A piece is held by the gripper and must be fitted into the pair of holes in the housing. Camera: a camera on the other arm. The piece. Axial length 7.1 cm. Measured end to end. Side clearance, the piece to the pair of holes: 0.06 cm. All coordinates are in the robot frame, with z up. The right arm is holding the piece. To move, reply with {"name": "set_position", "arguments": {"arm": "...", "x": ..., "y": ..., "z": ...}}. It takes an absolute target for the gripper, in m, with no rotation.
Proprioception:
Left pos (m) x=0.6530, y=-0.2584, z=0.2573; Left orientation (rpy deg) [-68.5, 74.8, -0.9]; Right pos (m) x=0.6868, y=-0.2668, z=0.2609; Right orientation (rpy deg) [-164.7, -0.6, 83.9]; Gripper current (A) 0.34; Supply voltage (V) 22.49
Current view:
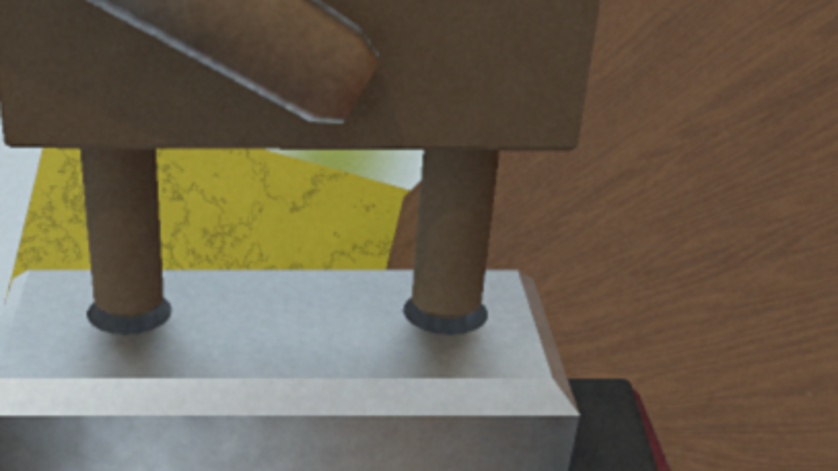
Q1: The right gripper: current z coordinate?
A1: 0.2609 m

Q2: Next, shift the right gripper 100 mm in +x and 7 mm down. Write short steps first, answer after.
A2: Now at x=0.6868, y=-0.2668, z=0.2609
Move by x=0.1000, y=0.0000, z=-0.0070
x: 0.6868 + 0.1000 = 0.7868
y: -0.2668 + 0.0000 = -0.2668
z: 0.2609 - 0.0070 = 0.2539
Answer: {"name": "set_position", "arguments": {"arm": "right", "x": 0.7868, "y": -0.2668, "z": 0.2539}}
